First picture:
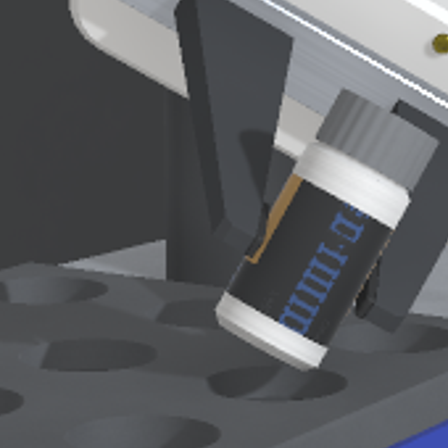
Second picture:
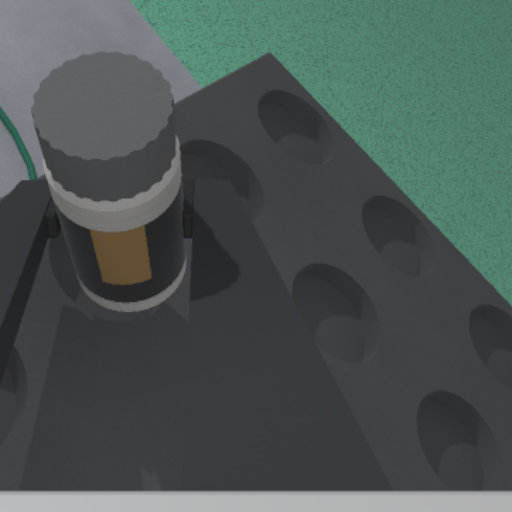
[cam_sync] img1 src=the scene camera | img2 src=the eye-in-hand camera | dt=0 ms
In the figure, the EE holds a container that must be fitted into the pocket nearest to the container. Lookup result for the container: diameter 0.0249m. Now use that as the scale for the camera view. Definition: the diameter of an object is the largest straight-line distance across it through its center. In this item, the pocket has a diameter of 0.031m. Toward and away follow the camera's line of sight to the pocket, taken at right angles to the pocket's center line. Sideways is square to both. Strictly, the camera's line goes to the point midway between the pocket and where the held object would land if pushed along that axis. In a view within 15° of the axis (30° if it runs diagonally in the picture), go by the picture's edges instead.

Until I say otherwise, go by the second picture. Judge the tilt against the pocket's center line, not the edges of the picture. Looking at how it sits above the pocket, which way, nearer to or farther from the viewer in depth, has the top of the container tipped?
Toward the viewer

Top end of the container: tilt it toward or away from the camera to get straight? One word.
away

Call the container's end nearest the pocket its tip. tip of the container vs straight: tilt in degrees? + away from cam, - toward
+22°

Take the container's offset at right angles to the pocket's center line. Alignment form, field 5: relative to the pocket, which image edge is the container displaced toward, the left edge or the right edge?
Right edge

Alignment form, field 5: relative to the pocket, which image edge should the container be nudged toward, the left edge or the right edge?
Left edge

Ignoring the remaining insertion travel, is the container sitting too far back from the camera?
No.

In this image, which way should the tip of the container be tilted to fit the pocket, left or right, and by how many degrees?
Left, 23 degrees

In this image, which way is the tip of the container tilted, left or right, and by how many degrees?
Right, 23 degrees
